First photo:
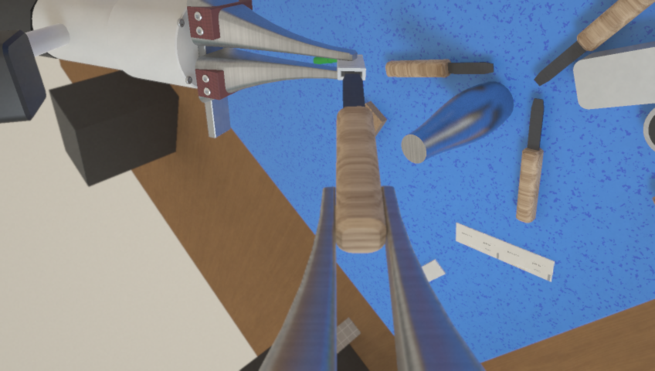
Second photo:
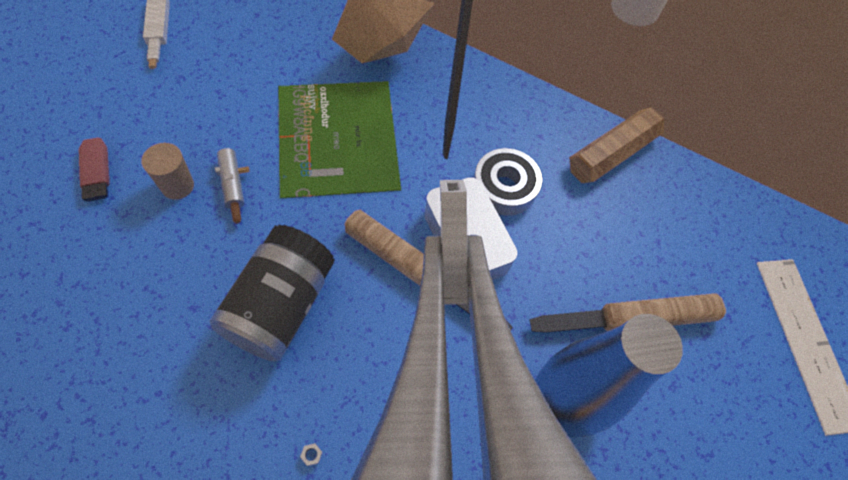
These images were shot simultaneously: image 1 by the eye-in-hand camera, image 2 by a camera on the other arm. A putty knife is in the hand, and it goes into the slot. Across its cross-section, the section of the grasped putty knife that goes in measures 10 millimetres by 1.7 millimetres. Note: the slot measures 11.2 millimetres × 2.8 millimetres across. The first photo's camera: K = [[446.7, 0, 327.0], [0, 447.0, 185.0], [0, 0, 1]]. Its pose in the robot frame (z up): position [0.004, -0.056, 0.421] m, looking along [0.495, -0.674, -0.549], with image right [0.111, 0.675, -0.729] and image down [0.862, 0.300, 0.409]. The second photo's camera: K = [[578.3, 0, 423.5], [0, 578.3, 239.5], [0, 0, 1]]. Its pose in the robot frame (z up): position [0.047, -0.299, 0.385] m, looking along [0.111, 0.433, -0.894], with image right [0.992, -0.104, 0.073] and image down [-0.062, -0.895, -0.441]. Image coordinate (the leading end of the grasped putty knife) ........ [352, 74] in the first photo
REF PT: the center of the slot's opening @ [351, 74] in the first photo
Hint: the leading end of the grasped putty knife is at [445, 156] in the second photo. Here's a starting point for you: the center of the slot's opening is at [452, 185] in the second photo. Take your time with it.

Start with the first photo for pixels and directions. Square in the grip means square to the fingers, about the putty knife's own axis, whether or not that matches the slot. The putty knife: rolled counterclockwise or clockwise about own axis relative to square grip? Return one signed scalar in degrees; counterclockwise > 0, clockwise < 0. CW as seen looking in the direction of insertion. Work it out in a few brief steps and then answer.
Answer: Across its tip, its midline runs from [345, 74] to [359, 74]
Square in the fingers, that would run from [345, 74] to [359, 74]
So it's rolled about 0°
Answer: 0
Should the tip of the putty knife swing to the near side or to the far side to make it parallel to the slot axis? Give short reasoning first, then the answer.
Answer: If it were straight, the putty knife would be seen about 16° from end-on
It's seen about 25° from end-on
Its rear end leans 25 - 16 = 9° to the far side, so its tip points to the near side
Answer: Far side
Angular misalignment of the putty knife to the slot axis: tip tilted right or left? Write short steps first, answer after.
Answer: Tip at [352, 74]
50 mm back along its center line: [354, 125]
If it were straight, that would be at [357, 108]
The difference has a component of 4.6 px left
At about 2.41 px/mm, that's 4.6 / 2.41 = 1.9 mm
Its rear end leans asin(1.9 / 50) = 2° that way, so its tip points right
Answer: Right
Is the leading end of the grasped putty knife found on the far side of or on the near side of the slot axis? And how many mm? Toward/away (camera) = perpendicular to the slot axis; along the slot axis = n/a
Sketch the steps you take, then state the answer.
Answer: The first photo: tip at [352, 74], slot at [351, 74]
The second photo: tip at [445, 156], slot at [452, 185]
Let g be the gap along the axis, d the offset away from the first photo's camera, and s the offset to the right in the first photo
s ≈ 0.3 mm
In the first photo it looks 0.3 mm out along the axis: 0.28 g + 0.96 d = 0.3
In the second photo it looks 7.3 mm out along the axis: 0.98 g + 0.05 d + 0.2 s = 7.3
Solving: g = 7.5 mm, d = -1.9 mm
Answer: Near side, 1.9 mm
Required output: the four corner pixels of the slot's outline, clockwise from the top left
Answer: [341, 71], [362, 71], [362, 76], [341, 76]
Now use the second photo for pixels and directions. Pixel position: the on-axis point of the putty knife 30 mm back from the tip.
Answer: [462, 31]
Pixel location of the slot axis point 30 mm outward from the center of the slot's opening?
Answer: [451, 63]
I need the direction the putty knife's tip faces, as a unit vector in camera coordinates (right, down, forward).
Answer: [-0.13, 0.94, 0.31]
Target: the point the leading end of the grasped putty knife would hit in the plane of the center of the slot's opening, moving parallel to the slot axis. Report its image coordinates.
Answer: [445, 185]
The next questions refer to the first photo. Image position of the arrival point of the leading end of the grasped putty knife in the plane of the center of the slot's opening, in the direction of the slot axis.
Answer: [351, 70]
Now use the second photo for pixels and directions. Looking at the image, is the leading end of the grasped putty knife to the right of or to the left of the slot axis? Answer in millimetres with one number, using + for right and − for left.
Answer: -1.9
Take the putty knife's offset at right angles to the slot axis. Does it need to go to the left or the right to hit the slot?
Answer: right
